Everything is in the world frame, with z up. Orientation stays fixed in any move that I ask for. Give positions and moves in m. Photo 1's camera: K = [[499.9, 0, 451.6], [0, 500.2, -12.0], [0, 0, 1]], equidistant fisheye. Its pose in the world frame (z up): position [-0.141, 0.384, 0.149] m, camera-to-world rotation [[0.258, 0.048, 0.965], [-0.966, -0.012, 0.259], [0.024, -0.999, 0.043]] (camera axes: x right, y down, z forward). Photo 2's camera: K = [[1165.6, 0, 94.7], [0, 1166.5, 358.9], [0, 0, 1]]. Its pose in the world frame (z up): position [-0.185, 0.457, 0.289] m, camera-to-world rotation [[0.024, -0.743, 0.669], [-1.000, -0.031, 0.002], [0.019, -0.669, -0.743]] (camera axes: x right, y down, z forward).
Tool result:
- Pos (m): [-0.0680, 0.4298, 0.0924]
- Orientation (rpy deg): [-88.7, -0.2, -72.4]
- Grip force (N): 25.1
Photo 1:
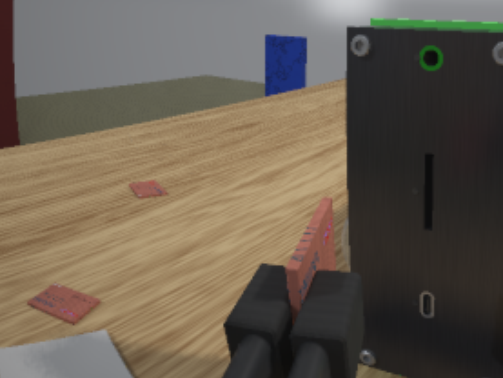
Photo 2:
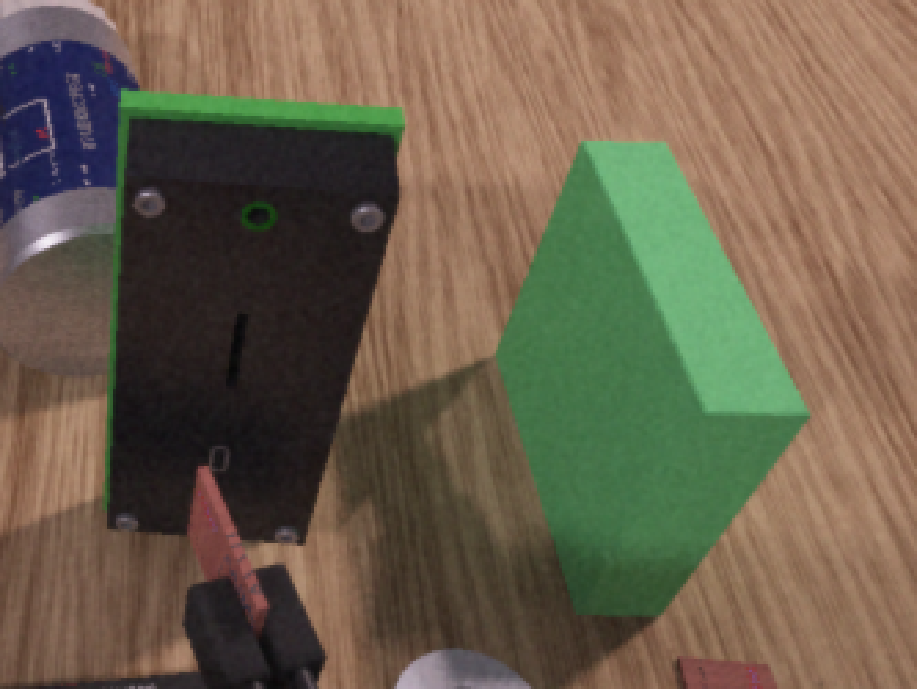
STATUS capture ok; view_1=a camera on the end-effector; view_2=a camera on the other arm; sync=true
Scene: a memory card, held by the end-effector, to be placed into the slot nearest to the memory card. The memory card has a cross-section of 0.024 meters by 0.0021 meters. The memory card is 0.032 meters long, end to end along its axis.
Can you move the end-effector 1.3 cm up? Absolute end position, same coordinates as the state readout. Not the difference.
[-0.0680, 0.4298, 0.1054]
